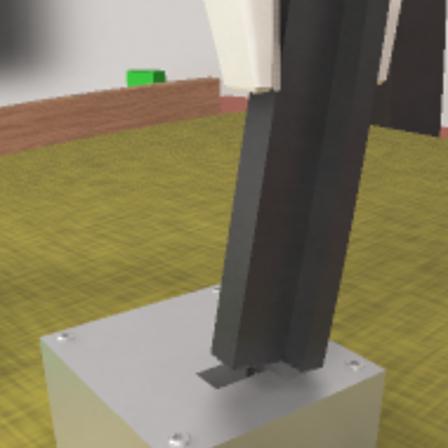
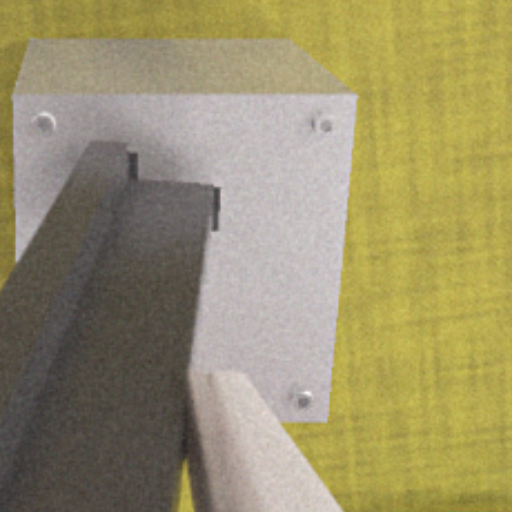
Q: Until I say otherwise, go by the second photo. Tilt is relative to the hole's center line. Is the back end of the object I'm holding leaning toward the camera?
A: Yes.

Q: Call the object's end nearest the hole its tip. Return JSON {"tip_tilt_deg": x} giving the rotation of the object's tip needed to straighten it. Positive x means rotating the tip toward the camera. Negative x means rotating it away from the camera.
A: {"tip_tilt_deg": 2}

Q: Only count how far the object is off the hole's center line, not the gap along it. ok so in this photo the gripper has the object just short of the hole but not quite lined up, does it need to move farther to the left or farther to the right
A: farther to the right

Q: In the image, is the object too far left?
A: Yes

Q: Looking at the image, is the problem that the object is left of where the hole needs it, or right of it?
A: It's left of it.

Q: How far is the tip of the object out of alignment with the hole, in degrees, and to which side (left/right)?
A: 11 degrees, right

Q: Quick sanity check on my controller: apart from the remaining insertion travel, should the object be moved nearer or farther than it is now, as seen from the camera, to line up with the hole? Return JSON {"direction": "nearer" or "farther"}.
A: {"direction": "farther"}

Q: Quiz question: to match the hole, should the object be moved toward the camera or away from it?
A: Away from it

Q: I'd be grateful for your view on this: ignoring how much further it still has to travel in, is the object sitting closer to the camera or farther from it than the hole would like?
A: closer
